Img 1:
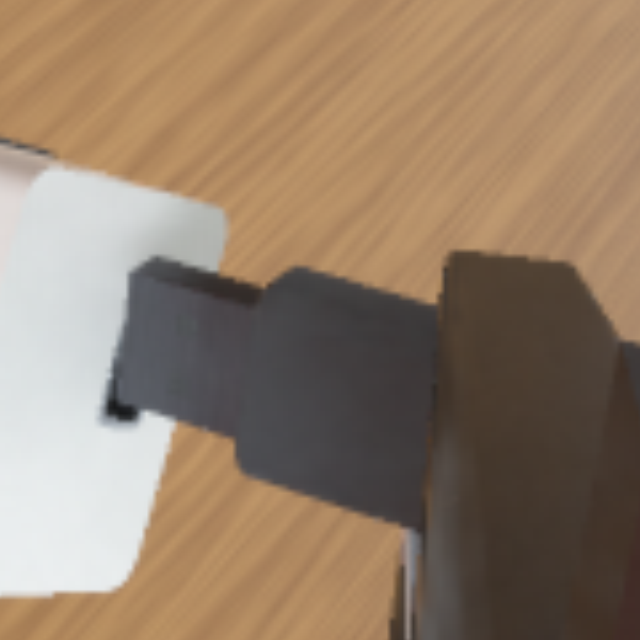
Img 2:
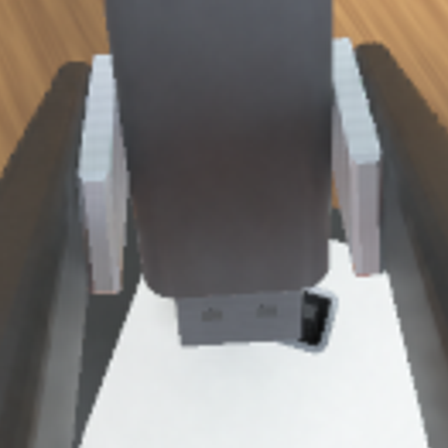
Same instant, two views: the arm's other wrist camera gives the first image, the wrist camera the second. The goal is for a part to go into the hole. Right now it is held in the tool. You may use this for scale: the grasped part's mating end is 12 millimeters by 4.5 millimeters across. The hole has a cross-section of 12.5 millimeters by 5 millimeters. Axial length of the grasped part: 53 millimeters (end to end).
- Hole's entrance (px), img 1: (139, 348)
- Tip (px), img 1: (134, 327)
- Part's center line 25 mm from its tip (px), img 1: (412, 414)
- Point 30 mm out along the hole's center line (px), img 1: (443, 453)
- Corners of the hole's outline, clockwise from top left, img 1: (142, 273), (176, 279), (136, 421), (101, 418)
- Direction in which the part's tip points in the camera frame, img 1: [-0.91, -0.25, 0.32]
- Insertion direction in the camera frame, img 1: [-0.84, -0.23, 0.50]
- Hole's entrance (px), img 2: (266, 305)
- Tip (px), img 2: (240, 323)
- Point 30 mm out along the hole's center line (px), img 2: (237, 175)
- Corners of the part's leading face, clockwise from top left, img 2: (179, 306), (298, 298), (302, 340), (180, 348)
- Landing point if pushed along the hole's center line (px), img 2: (240, 326)
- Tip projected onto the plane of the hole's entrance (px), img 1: (126, 325)
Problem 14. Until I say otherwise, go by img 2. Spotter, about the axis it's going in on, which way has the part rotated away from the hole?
Counterclockwise
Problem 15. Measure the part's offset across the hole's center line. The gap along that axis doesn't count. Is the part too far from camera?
No
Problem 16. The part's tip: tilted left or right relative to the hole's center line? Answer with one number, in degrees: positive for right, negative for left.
-6
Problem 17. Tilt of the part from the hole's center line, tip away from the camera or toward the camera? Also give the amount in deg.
Toward, 10°
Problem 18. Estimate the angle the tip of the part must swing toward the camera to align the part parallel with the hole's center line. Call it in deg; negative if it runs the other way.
-10
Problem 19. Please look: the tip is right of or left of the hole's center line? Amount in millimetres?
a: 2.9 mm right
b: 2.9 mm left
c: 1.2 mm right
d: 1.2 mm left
b
